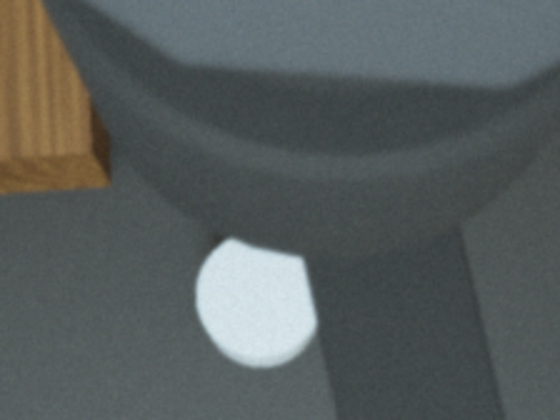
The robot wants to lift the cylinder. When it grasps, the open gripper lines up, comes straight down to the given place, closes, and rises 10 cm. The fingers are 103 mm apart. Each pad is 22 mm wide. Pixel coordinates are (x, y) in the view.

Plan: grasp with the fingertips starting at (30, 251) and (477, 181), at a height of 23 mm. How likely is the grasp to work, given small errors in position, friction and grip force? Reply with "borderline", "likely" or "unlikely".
borderline
